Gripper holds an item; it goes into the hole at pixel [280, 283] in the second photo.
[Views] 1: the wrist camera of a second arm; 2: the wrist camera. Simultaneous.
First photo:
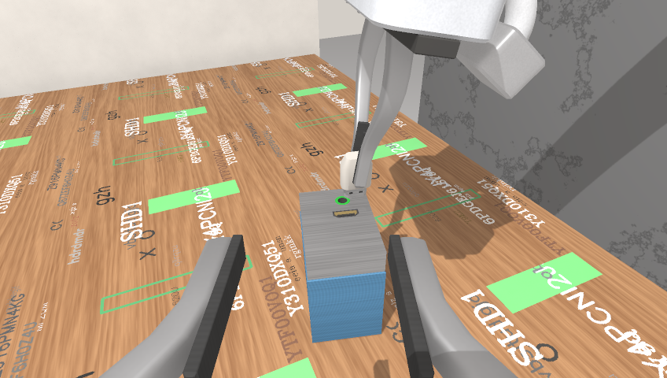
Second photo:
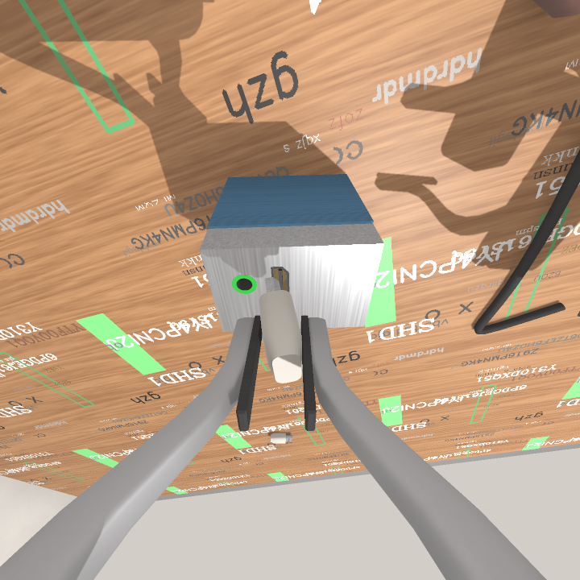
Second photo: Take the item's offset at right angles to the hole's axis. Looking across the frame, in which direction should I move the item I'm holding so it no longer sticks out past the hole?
To the right.

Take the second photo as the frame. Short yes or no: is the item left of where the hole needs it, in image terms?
Yes

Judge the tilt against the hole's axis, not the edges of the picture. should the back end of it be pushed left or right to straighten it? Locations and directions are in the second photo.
left

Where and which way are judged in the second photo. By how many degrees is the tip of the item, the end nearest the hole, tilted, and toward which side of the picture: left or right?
8° to the left

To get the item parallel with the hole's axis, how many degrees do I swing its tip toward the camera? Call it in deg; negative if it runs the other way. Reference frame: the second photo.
1

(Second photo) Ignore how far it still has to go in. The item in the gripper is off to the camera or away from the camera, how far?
To the camera, 6 mm.
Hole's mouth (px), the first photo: (345, 213)
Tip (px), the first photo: (354, 195)
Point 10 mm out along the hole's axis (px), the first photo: (345, 200)
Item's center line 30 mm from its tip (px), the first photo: (356, 156)
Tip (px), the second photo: (273, 292)
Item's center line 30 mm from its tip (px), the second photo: (287, 367)
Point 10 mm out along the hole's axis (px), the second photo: (280, 300)
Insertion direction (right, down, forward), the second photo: [-0.03, -0.65, 0.76]
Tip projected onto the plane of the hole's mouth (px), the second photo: (274, 271)
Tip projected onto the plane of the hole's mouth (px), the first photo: (354, 210)

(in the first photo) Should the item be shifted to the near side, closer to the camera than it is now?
Yes
